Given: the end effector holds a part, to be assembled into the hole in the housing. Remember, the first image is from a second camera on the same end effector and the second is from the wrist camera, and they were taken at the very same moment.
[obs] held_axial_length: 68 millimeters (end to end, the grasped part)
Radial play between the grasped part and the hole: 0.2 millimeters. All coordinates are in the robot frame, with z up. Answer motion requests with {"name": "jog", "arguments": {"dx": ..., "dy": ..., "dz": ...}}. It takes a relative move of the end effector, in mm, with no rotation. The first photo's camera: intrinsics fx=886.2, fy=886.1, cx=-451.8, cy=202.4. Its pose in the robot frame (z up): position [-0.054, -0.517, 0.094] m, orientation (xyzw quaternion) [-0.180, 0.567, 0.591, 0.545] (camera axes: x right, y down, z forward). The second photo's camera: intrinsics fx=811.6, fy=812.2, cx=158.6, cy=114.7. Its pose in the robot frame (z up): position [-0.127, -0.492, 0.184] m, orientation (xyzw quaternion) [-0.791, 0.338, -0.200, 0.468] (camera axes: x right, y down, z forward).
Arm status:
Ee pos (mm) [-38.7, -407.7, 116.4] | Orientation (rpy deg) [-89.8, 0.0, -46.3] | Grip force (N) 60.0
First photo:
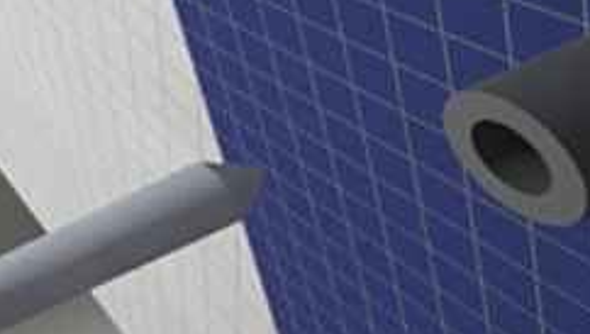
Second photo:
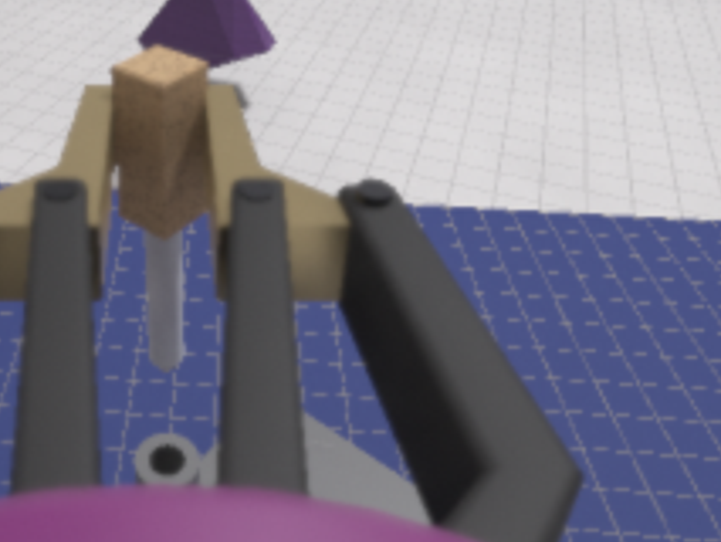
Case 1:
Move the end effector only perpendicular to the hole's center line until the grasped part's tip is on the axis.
{"name": "jog", "arguments": {"dx": -8.4, "dy": -8.1, "dz": 0.0}}
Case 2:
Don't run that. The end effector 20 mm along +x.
{"name": "jog", "arguments": {"dx": 20.0, "dy": 0.0, "dz": 0.0}}
